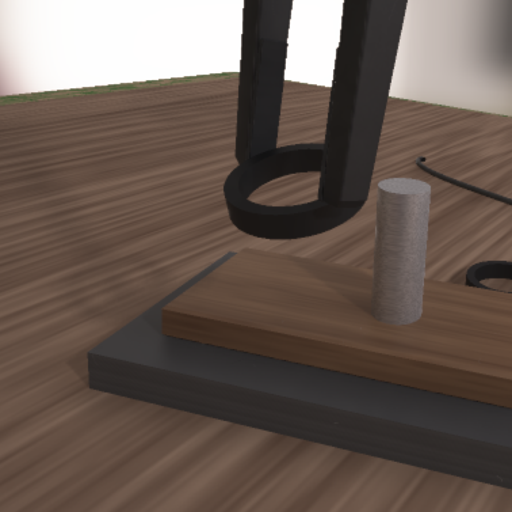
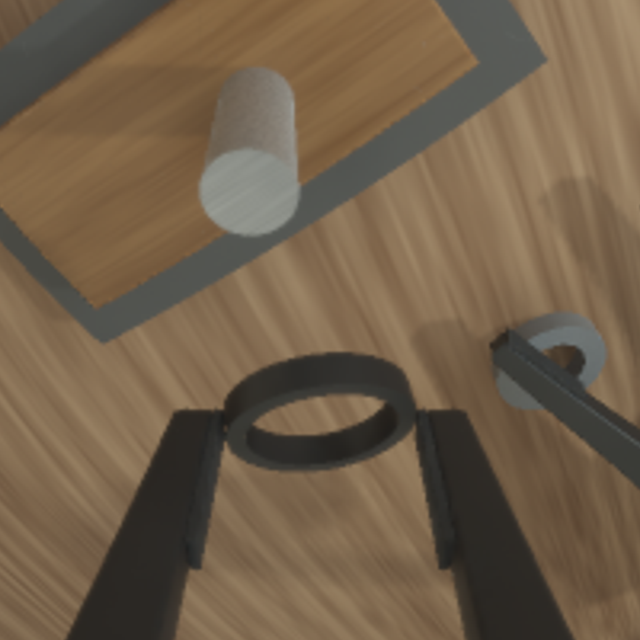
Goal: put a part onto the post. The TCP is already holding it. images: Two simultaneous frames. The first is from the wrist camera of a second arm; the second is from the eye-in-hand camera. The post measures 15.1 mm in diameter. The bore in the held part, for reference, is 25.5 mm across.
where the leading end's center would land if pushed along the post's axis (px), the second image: [315, 381]
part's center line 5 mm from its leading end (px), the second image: [321, 425]
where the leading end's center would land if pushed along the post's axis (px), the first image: [298, 221]
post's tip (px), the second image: [249, 193]
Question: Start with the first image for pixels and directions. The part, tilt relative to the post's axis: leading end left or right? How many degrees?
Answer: 8.5 degrees right
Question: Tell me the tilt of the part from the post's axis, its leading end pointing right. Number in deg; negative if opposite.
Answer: 8.5
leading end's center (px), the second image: [317, 401]
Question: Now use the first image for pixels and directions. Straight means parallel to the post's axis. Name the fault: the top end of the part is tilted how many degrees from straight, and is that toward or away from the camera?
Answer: 13.3 degrees toward the camera
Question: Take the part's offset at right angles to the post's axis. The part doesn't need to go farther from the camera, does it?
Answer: Yes, it does.
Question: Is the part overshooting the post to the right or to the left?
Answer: left
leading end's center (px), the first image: [299, 199]
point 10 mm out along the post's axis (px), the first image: [406, 151]
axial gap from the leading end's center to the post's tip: 5.5 mm
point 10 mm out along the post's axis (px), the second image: [246, 226]
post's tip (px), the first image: [404, 185]
